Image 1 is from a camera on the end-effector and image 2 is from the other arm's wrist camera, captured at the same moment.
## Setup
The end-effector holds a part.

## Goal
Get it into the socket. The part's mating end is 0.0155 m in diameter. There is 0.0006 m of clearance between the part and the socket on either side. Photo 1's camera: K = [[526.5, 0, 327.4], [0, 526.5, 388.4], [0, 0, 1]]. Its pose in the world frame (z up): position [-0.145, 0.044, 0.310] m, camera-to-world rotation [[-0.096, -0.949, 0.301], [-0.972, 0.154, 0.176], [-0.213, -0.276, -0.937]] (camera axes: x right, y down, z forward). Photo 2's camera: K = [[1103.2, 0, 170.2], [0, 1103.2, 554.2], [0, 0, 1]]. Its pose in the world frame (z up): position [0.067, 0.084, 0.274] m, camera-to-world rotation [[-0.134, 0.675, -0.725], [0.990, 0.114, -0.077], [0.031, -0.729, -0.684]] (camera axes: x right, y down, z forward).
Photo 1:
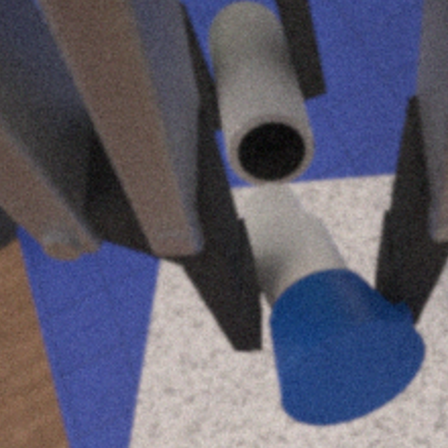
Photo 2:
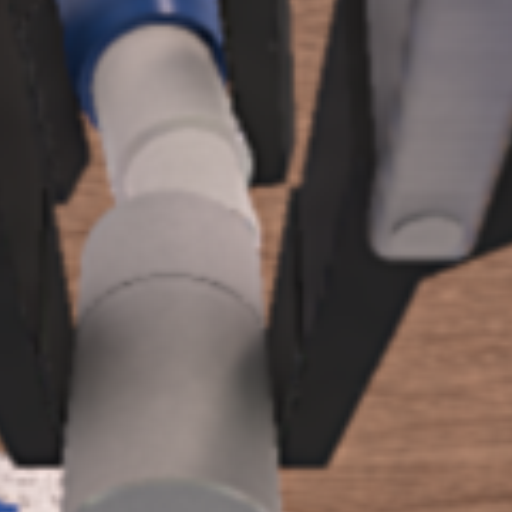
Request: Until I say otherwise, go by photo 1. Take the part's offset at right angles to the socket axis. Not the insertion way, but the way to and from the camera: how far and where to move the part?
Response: 6.7 mm closer to the camera

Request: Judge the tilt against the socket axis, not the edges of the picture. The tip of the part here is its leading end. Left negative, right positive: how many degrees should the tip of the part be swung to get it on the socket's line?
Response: 10°

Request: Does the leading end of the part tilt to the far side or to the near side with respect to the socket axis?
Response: Far side

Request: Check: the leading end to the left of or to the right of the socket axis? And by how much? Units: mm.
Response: Left, 3.4 mm
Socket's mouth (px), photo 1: (271, 153)
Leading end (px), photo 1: (270, 212)
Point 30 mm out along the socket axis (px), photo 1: (293, 248)
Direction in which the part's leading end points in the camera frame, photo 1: [-0.35, -0.75, 0.56]
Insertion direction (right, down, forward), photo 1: [-0.20, -0.88, 0.43]
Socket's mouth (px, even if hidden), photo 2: (170, 267)
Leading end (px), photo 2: (203, 252)
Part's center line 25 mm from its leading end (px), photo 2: (168, 131)
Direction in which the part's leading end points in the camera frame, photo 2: [0.19, 0.83, -0.52]
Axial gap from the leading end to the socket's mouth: 11.8 mm
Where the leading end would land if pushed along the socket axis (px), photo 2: (205, 309)
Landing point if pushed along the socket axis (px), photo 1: (263, 177)

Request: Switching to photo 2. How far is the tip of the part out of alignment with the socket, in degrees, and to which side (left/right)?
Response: 11 degrees, right

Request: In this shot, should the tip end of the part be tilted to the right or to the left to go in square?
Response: It should be tilted to the left.

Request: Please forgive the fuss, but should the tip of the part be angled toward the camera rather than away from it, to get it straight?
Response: Yes

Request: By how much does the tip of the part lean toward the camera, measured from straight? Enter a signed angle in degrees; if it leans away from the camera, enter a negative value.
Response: -8°
